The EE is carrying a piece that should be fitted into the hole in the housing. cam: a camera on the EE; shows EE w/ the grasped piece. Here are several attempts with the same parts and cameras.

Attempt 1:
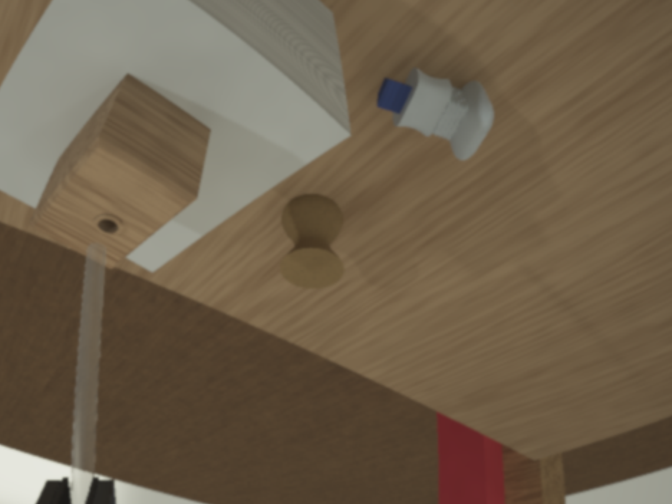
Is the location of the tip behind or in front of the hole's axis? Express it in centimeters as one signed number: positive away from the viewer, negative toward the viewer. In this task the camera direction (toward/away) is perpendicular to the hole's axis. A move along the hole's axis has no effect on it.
-0.25

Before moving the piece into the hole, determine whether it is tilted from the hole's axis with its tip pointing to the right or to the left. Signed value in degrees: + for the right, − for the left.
-10

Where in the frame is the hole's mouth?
[108, 226]

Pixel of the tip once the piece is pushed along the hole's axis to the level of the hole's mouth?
[105, 220]

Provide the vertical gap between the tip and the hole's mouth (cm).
1.26 cm

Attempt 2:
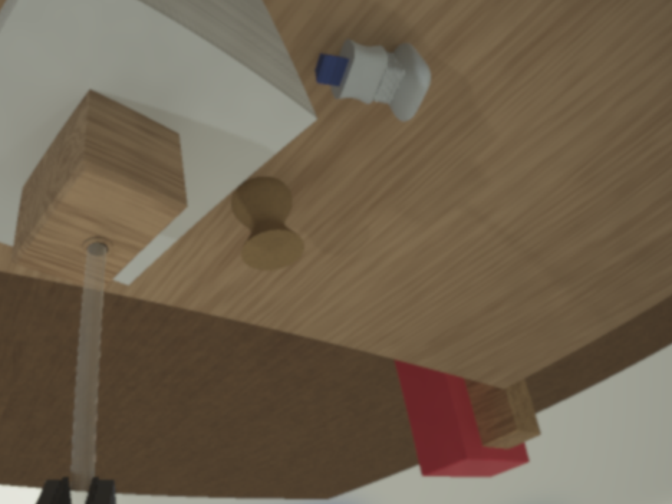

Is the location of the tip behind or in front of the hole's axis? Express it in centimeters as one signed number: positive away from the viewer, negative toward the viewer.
-0.30

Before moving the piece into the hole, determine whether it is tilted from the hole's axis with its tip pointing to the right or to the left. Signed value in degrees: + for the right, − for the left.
+3

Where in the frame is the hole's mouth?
[97, 249]

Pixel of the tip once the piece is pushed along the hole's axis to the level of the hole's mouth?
[96, 243]

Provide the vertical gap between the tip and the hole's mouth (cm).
0.23 cm
